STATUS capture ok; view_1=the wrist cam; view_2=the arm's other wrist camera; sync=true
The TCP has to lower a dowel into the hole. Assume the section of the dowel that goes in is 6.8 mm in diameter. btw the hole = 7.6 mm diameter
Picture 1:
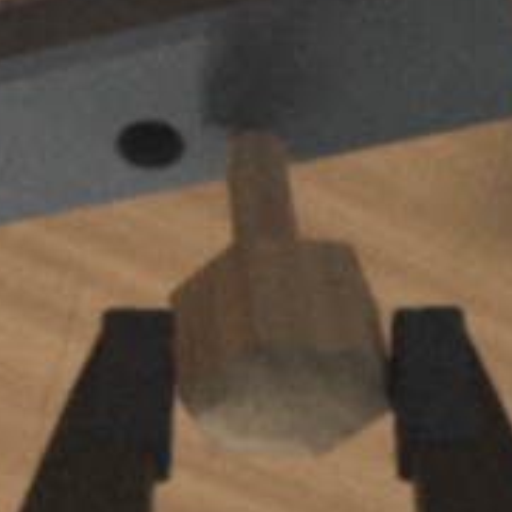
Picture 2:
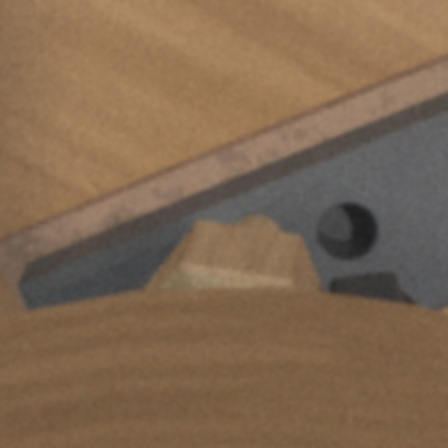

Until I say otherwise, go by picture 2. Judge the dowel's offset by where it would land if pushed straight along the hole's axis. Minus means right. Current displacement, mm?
11.3 mm
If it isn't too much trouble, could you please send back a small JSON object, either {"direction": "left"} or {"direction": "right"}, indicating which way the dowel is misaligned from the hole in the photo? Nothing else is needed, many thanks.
{"direction": "left"}
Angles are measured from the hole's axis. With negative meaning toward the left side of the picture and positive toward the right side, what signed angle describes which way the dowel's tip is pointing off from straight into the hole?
+6°
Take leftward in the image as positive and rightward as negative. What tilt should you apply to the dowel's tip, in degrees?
6°
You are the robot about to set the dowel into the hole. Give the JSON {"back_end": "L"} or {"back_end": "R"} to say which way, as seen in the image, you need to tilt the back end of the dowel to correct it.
{"back_end": "R"}
